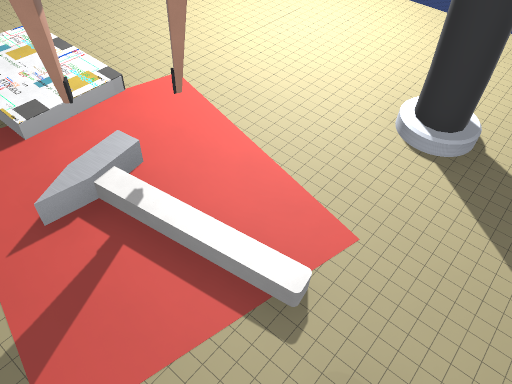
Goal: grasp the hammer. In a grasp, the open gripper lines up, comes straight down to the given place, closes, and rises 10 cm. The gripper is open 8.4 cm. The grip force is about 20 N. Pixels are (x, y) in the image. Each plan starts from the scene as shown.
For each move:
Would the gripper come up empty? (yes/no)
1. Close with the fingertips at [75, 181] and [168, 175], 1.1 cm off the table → yes
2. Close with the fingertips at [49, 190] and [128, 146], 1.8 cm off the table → yes
